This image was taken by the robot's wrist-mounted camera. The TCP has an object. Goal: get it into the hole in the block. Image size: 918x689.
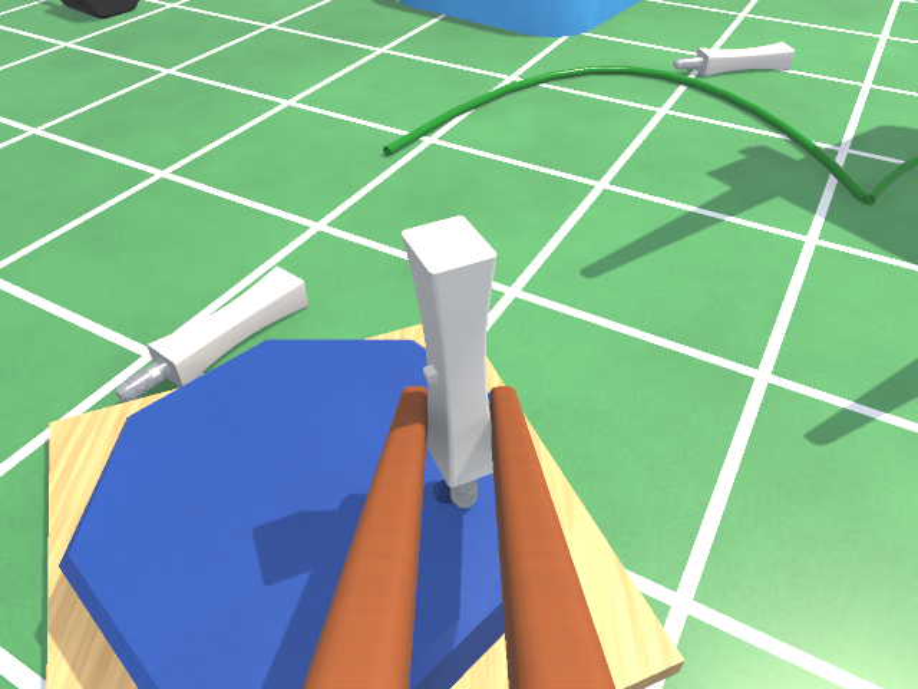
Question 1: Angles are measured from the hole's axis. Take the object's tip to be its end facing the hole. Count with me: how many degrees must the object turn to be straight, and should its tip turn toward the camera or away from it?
2 degrees, away from the camera.
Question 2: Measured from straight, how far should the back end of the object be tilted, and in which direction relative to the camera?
2°, toward the camera
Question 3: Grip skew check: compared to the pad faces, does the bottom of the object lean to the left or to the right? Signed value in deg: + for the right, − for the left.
3
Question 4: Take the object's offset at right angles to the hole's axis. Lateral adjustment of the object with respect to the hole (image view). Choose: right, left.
Left
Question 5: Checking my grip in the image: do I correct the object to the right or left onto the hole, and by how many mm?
Left, 2.5 mm
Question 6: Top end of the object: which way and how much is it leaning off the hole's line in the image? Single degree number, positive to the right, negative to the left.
-3°
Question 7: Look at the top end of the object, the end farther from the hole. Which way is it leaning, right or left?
Left
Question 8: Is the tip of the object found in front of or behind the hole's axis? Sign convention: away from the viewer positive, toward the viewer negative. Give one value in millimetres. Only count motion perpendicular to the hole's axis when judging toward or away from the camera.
-1.9
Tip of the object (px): [464, 501]
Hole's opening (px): [447, 491]
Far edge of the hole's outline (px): [447, 479]
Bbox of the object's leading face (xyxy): [456, 494, 473, 508]
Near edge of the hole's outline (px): [447, 504]
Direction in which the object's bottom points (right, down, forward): [0.05, 0.77, 0.64]
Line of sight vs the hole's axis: 36°
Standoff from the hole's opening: 0.2 mm
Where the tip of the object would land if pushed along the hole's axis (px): [464, 502]
